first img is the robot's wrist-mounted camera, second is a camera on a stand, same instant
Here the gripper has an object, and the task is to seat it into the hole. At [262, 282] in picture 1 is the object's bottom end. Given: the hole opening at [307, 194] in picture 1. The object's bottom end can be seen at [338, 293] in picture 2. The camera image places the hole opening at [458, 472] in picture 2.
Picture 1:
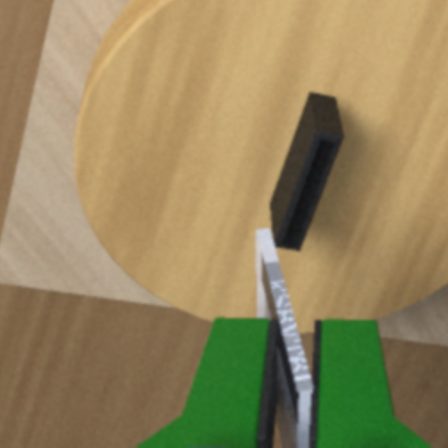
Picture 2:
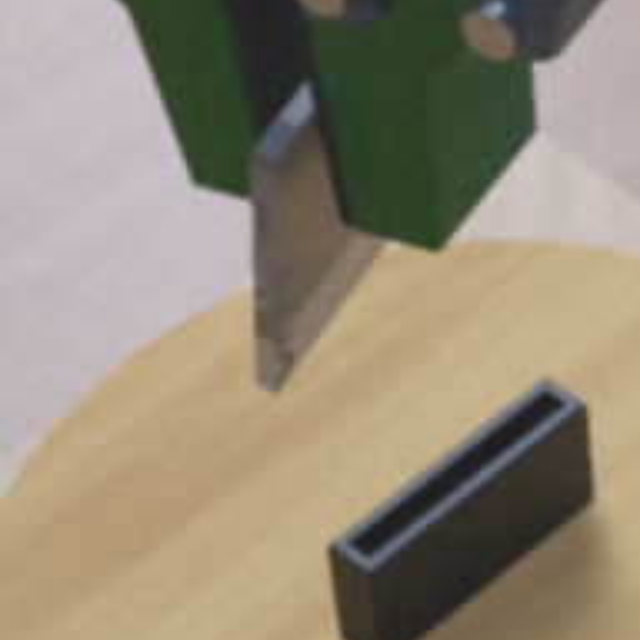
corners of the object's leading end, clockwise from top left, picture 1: [256, 229], [269, 227], [268, 332], [256, 334]
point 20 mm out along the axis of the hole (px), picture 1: [318, 268]
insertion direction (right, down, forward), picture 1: [-0.16, -0.46, 0.87]
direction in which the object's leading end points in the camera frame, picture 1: [-0.28, -0.50, 0.82]
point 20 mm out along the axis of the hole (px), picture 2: [442, 323]
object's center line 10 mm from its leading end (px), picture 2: [338, 223]
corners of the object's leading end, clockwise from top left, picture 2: [397, 193], [418, 203], [277, 396], [255, 386]
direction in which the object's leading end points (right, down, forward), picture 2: [-0.14, 0.51, 0.85]
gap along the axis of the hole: 20.7 mm
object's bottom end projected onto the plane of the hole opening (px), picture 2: [359, 449]
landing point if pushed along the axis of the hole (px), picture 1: [257, 204]

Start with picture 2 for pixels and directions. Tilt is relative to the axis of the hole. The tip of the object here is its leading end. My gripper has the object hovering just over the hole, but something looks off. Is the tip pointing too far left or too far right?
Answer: Too far left.

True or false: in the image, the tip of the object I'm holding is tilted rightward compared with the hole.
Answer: False

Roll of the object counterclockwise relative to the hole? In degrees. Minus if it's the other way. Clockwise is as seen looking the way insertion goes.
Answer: 16.3

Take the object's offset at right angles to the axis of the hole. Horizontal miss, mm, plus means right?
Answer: -8.5 mm

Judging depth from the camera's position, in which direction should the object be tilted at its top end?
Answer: Away from the camera's position

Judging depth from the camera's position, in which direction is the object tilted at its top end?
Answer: Toward the camera's position

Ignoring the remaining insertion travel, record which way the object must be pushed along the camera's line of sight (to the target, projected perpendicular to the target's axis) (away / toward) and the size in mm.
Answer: Toward, 4.0 mm

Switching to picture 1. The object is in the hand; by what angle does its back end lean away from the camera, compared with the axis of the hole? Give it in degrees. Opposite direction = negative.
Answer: 3.4

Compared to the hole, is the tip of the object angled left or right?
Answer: Left.

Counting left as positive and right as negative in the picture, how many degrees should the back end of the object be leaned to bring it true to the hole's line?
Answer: 7.4°

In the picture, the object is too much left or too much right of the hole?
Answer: Too much left
